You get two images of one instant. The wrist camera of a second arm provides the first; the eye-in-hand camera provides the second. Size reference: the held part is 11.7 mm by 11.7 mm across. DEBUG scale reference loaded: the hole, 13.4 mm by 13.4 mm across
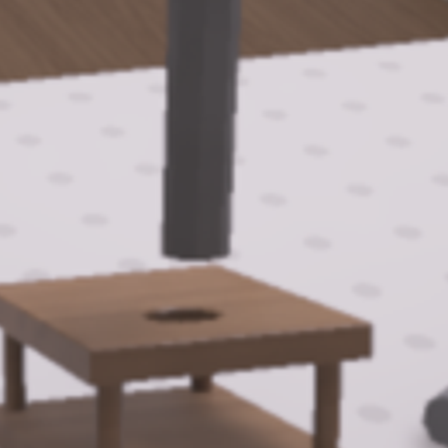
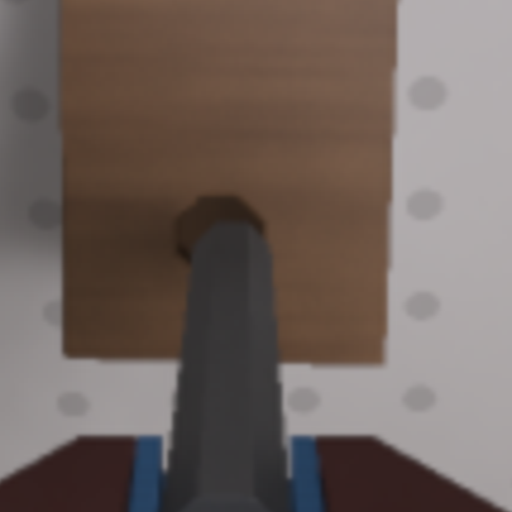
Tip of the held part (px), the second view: (232, 259)
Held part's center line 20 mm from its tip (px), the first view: (199, 146)
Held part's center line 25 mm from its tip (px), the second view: (230, 315)
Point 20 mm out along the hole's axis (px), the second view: (214, 277)
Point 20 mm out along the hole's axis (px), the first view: (184, 206)
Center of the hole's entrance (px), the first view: (182, 314)
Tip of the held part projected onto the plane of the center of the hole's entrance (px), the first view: (194, 313)
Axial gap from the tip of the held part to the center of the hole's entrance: 10.6 mm

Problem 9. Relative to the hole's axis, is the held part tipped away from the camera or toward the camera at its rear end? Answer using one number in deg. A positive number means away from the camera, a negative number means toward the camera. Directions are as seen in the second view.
0

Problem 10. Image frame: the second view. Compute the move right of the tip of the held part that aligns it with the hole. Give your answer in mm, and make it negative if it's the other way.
-2.3

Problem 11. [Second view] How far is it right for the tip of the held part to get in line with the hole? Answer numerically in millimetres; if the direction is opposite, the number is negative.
-2.3
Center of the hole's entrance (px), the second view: (219, 238)
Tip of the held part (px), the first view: (195, 256)
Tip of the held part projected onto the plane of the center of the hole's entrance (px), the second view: (233, 239)

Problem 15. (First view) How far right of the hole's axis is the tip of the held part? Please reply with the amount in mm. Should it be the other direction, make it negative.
+2.1

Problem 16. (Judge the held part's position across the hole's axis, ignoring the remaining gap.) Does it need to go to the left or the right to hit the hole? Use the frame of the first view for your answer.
left

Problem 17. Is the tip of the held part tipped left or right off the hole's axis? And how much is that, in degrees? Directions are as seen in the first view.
1° left
